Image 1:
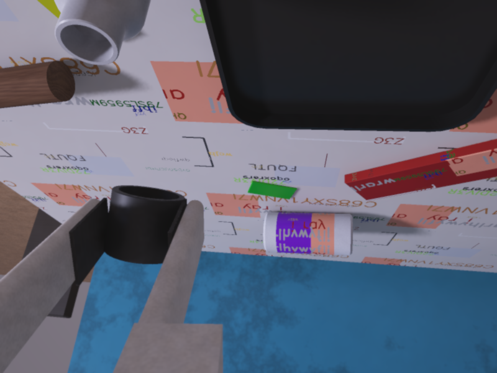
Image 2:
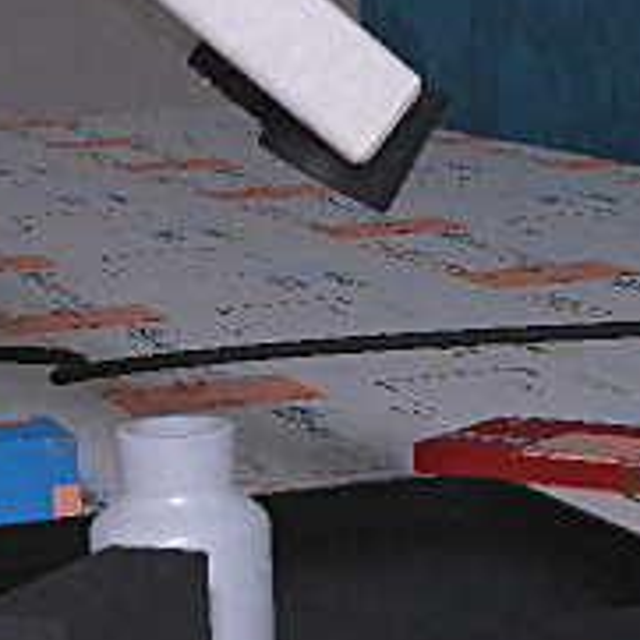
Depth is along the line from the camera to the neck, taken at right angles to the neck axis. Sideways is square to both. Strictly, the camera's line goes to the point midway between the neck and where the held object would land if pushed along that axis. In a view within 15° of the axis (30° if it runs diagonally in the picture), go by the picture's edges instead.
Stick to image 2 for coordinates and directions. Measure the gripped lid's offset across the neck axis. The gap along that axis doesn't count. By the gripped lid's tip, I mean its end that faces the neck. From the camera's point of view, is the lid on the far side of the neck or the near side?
The far side
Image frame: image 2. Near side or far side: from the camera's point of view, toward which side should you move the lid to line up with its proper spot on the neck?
Near side
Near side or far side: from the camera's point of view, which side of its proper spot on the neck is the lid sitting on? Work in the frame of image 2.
Far side
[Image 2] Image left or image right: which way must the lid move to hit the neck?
Image left
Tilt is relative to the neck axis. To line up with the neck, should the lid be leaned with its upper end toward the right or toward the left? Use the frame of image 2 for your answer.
Its upper end should be leaned toward the left.
